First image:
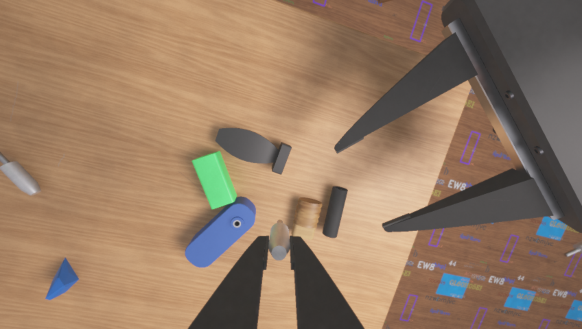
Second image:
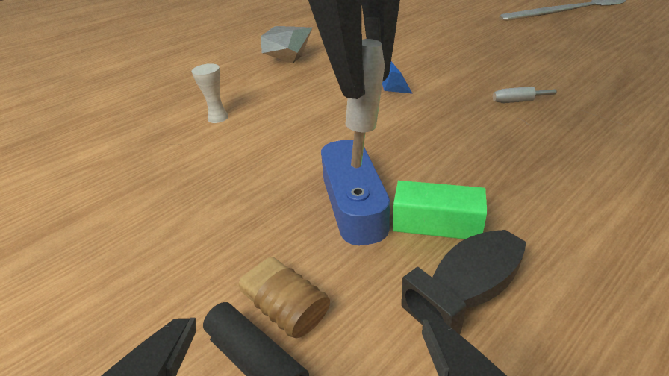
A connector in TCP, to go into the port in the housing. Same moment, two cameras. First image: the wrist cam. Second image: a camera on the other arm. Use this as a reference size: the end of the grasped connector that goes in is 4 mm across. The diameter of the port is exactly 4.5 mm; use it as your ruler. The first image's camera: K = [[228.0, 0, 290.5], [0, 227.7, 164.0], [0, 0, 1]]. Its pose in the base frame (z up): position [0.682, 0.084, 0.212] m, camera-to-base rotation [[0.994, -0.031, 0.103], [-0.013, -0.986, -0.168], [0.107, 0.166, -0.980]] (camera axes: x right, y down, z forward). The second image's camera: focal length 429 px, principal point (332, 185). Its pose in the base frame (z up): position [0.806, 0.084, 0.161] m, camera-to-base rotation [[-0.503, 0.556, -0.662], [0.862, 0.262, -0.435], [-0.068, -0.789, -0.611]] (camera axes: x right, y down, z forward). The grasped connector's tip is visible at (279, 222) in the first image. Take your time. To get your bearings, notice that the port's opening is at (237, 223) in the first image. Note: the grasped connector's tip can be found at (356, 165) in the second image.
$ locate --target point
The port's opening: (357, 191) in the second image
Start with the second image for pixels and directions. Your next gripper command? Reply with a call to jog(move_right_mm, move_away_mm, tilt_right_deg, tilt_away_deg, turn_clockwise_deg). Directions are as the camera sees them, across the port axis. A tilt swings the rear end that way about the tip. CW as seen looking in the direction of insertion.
jog(0.3, 39.6, -7, 0, 0)
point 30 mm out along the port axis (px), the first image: (232, 240)
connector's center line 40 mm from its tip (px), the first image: (279, 246)
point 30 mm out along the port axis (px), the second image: (355, 142)
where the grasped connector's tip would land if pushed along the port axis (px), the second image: (359, 248)
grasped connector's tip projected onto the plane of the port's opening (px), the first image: (276, 200)
